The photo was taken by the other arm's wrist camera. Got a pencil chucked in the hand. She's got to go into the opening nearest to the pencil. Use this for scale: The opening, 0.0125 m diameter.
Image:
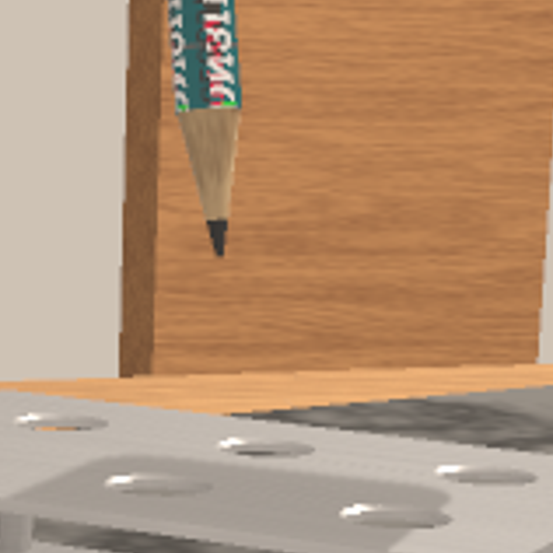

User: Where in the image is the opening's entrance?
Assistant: (158, 485)
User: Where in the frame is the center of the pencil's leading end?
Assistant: (219, 256)
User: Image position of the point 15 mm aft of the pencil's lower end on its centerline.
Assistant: (210, 130)
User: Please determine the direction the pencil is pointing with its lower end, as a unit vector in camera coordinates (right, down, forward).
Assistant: [0.07, 0.99, 0.08]
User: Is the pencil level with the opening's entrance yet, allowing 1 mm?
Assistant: No
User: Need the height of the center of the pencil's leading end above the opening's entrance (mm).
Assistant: 28.8
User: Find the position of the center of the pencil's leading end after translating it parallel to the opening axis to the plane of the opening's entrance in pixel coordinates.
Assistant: (211, 491)
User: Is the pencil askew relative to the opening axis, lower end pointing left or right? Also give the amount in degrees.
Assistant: 6 degrees right
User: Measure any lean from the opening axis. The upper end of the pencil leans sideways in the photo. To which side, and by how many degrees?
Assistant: Left, 6°
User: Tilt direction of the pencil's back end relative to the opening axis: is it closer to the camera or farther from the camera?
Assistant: Farther
